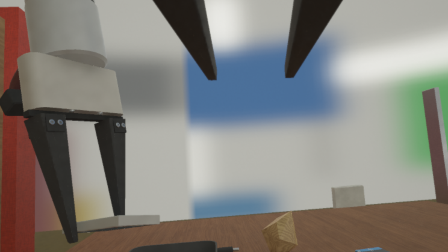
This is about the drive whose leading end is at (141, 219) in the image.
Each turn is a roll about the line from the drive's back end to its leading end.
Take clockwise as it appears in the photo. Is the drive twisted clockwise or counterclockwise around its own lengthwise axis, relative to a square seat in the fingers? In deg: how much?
12° clockwise
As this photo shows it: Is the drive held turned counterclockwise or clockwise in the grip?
Clockwise
